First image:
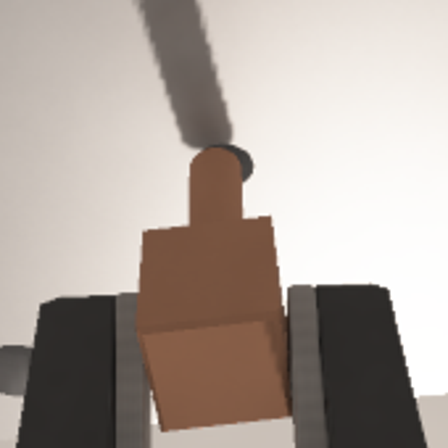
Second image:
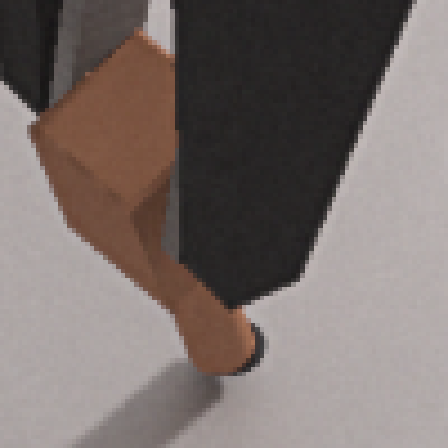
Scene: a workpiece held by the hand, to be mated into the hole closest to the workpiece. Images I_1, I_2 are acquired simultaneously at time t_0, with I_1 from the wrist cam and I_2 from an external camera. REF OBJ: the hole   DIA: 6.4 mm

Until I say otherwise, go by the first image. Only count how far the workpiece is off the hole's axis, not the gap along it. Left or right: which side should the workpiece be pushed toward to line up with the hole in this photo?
right
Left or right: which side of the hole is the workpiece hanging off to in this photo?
left
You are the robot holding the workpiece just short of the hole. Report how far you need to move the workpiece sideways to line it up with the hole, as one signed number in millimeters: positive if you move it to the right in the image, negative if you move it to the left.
+1 mm
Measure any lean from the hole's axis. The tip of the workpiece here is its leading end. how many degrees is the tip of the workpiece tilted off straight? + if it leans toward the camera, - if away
-12.9°
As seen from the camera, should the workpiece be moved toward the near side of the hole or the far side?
far
